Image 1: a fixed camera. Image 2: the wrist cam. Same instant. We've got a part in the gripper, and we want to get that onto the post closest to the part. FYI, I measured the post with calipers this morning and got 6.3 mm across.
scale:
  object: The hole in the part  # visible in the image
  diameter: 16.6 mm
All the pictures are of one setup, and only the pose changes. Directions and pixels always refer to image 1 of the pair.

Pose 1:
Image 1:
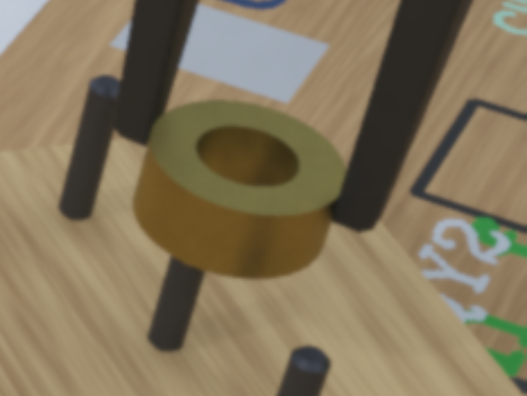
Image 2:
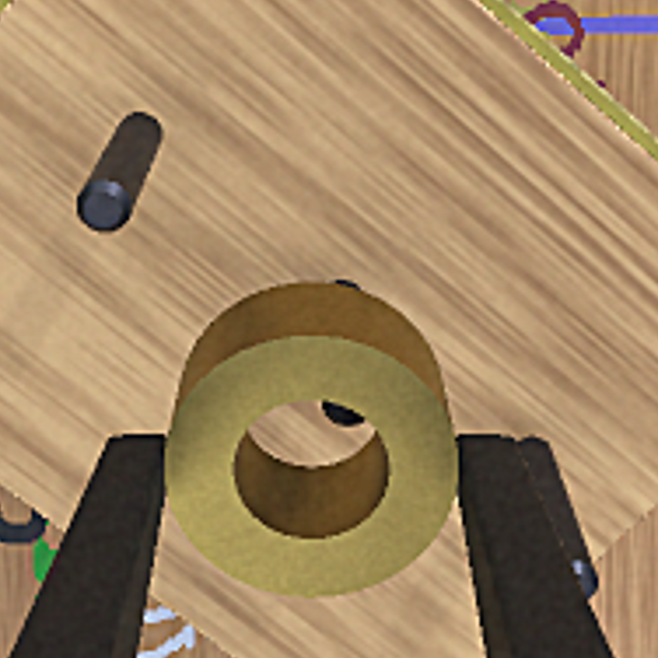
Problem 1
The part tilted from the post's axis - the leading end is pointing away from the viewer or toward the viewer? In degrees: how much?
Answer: 0.0 degrees

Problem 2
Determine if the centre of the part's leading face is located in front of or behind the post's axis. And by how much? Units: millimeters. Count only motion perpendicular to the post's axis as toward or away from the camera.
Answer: in front, 1.6 mm

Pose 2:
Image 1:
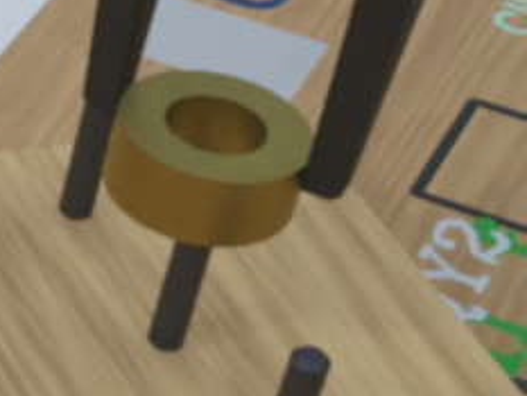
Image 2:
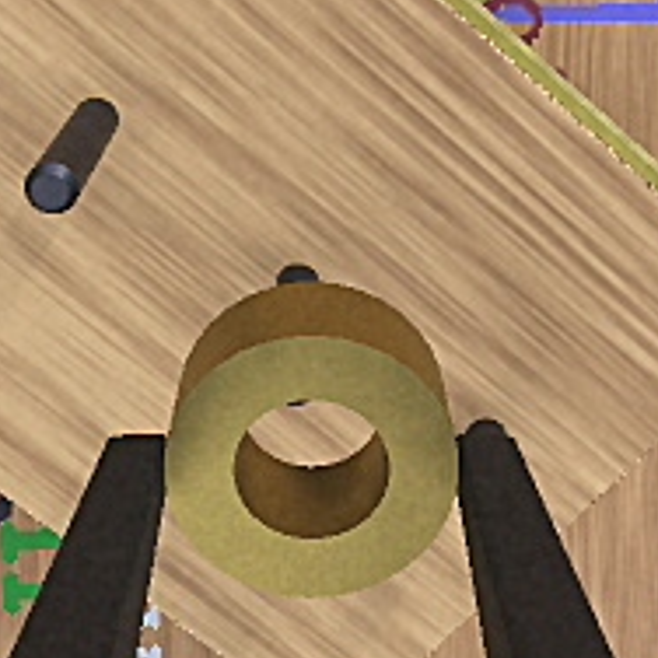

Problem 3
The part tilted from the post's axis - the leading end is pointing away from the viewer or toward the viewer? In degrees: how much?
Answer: away, 0.1 degrees

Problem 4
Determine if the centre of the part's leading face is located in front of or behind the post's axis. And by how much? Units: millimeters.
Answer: behind, 1.0 mm

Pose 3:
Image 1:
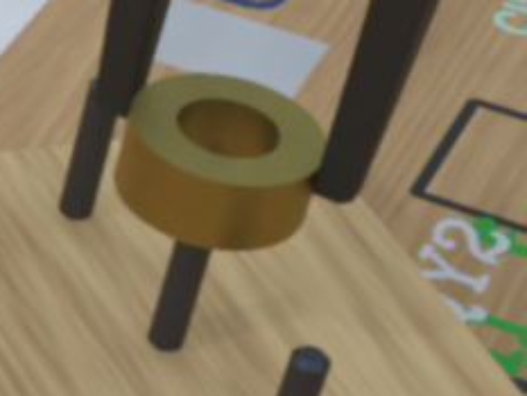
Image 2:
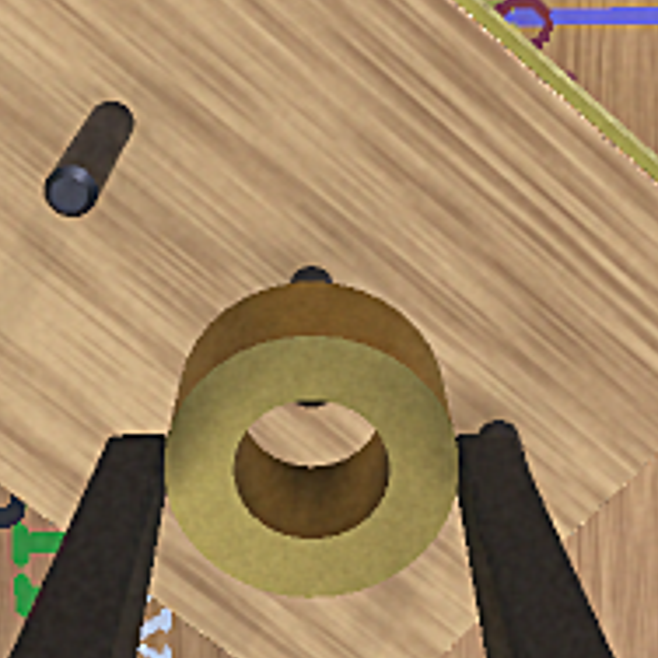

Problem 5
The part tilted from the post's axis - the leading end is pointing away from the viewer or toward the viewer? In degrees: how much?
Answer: 0.0 degrees

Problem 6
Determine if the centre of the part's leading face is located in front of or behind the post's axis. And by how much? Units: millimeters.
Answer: 0.0 mm

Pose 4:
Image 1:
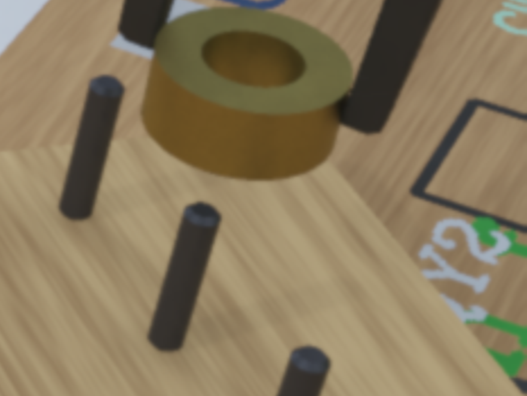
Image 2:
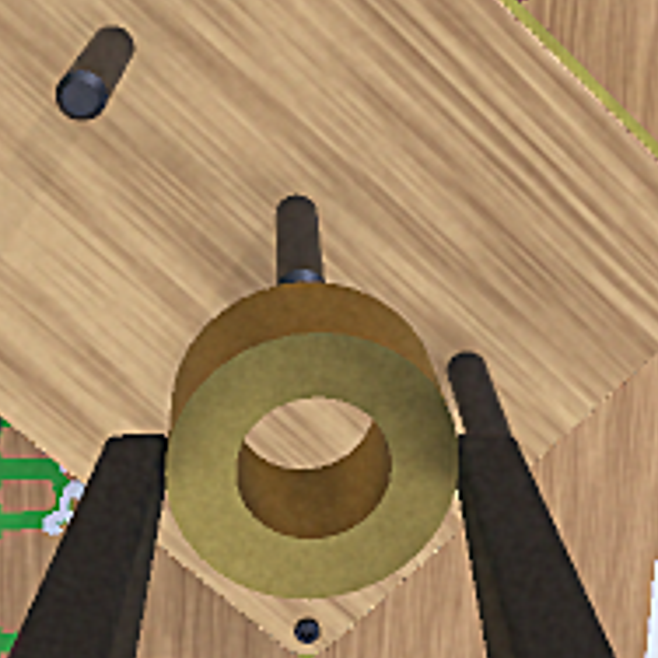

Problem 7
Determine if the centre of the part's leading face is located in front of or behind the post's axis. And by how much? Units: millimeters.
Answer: behind, 8.0 mm

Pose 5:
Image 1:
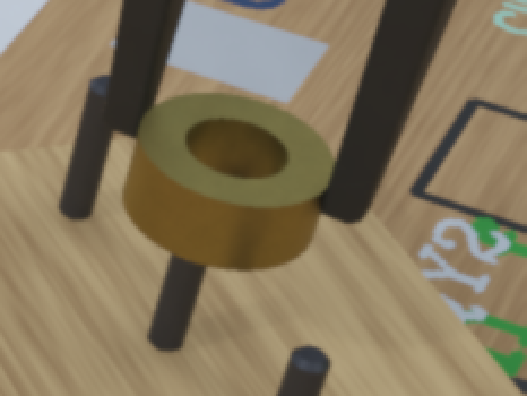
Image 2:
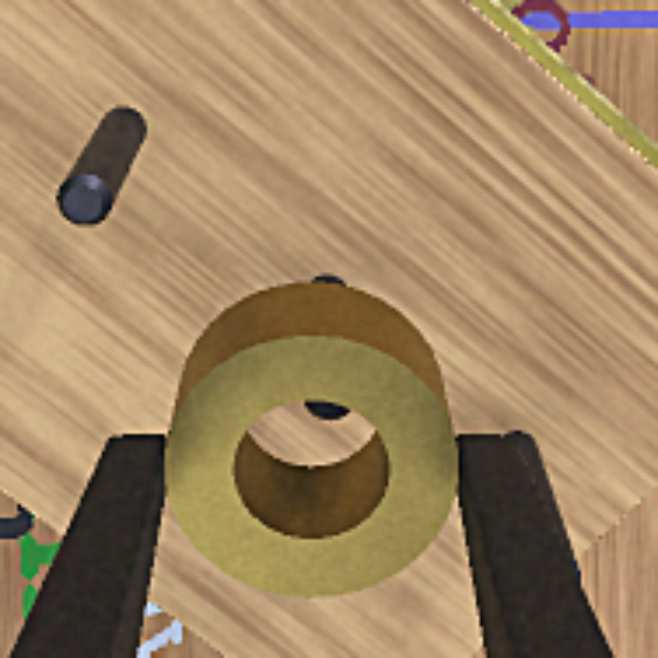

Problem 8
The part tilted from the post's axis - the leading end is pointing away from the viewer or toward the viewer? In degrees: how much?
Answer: 0.0 degrees

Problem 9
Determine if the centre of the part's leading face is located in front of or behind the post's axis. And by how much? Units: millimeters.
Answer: in front, 0.4 mm

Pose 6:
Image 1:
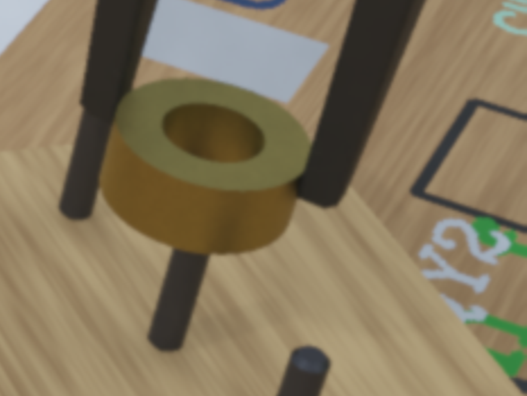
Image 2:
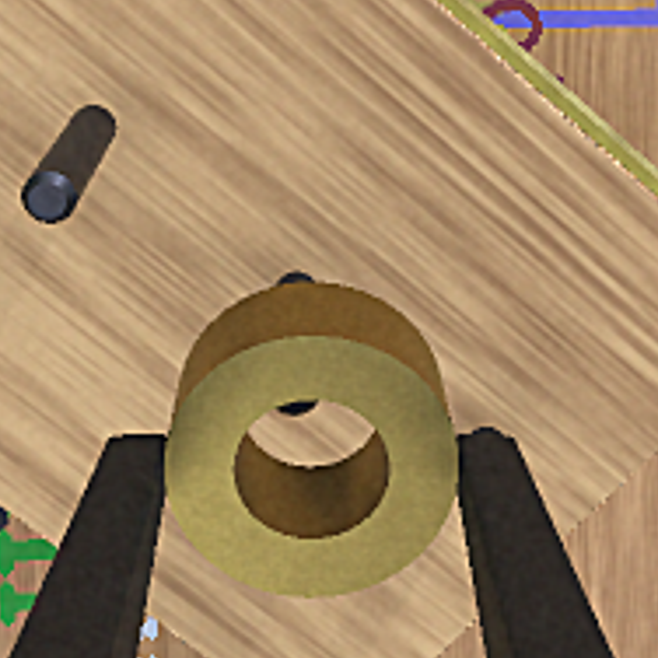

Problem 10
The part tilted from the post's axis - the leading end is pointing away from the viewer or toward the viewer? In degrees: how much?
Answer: toward, 0.1 degrees

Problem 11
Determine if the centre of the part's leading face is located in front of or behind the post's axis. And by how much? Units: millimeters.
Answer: behind, 0.4 mm
